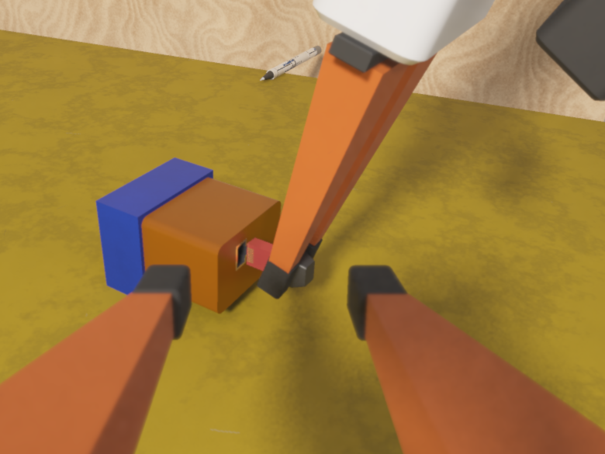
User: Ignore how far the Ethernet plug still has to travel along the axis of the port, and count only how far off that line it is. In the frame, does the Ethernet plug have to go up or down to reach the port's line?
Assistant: It has to go down in the frame.
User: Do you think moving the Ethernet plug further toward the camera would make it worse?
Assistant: No
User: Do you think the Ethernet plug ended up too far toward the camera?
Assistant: No
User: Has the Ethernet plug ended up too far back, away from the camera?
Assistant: Yes
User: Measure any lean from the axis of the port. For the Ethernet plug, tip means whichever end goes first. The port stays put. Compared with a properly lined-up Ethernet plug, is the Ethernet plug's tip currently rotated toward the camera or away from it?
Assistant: The tip is rotated 4° away from the camera.
